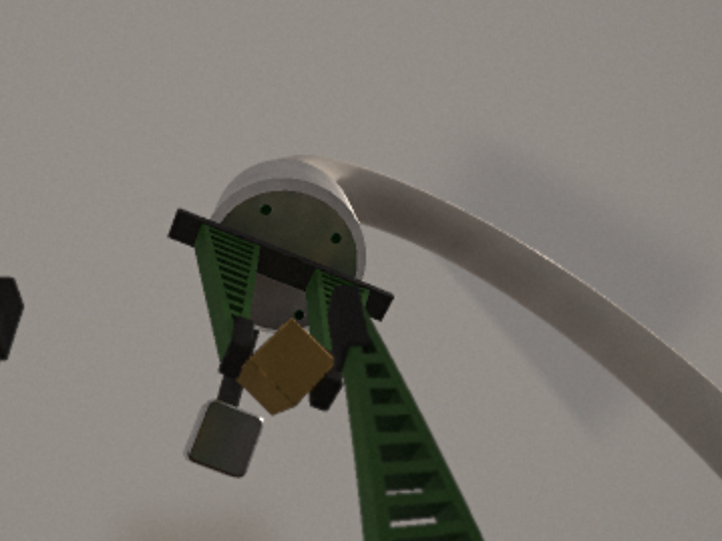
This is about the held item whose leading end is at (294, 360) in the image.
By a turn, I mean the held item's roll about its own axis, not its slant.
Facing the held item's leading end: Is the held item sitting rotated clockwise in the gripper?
Yes
